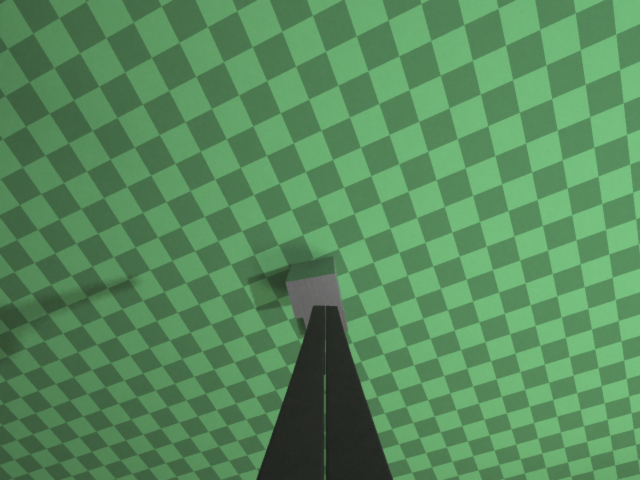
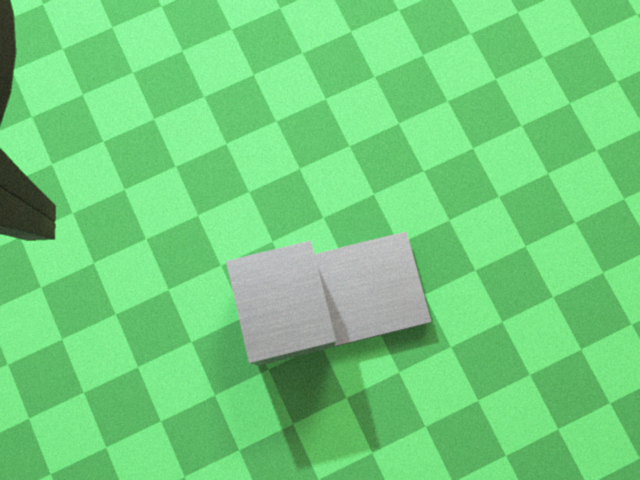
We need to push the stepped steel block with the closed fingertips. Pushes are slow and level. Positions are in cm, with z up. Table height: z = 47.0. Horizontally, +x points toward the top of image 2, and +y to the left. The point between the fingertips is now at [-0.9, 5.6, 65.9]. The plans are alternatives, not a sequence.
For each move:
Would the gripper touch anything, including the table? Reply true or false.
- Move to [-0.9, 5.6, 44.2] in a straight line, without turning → true
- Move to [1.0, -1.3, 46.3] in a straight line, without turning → true
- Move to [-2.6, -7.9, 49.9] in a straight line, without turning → false
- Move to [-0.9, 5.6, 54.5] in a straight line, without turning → false
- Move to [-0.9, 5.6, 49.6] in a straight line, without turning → false
